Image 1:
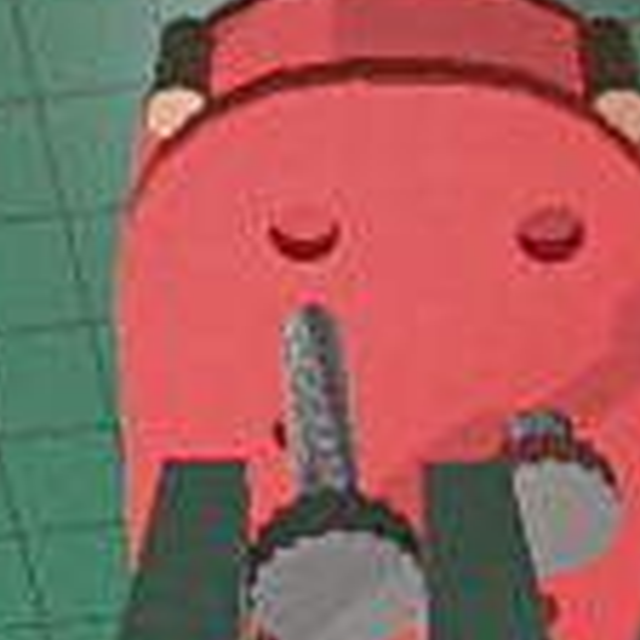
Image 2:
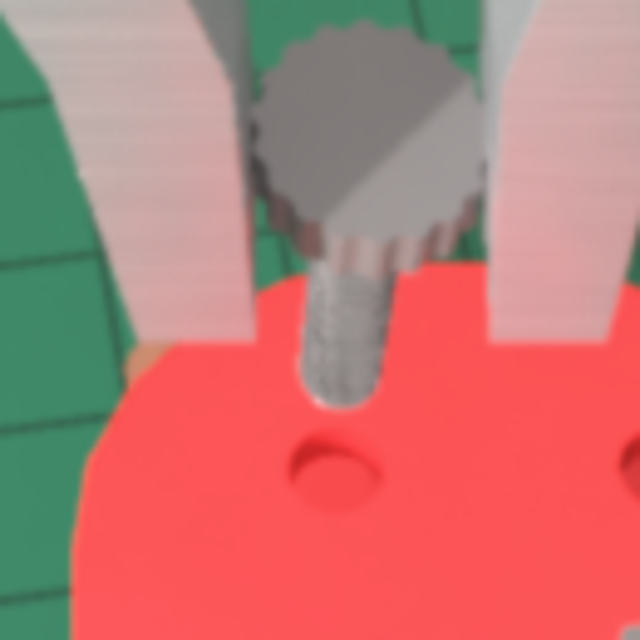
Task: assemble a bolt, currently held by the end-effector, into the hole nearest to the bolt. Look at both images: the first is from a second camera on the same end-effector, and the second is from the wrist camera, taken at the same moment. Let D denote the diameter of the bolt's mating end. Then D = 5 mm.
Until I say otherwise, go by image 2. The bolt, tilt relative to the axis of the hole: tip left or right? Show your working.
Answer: Tip at [340, 372]
20 mm back along its center line: [361, 214]
If it were straight, that would be at [330, 186]
The difference has a component of 29.6 px right
At about 19.31 px/mm, that's 29.6 / 19.31 = 1.5 mm
Its back end leans asin(1.5 / 20) = 4° that way, so its tip points left
So: Left
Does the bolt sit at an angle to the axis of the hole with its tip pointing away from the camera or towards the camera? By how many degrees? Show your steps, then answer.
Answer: Tip at [340, 372]
20 mm back along its center line: [361, 214]
If it were straight, that would be at [330, 186]
The difference has a component of 26.8 px towards the camera
At about 17.06 px/mm, that's 26.8 / 17.06 = 1.6 mm
Its back end leans asin(1.6 / 20) = 5° that way, so its tip points away from the camera
So: 5 degrees away
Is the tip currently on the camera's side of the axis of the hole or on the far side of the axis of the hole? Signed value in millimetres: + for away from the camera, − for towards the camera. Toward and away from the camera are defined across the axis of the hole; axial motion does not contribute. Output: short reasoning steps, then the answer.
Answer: Image 2: tip at [340, 372], hole at [335, 470]
Image 1: tip at [309, 326], hole at [304, 234]
Let g be the gap along the axis, d the offset away from image 2's camera, and s the offset to the right in image 2
s ≈ 0.6 mm
In image 2 it looks 5.5 mm out along the axis: 0.45 g + 0.89 d = 5.5
In image 1 it looks 7.2 mm out along the axis: 0.53 g - 0.85 d - 0.04 s = 7.2
Solving: g = 13.0 mm, d = -0.4 mm
So: -0.4
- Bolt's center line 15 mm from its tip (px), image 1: [323, 455]
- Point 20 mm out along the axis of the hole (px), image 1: [300, 375]
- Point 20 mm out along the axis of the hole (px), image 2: [326, 306]
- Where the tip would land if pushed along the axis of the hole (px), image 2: [345, 475]
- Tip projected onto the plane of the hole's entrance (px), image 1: [311, 237]
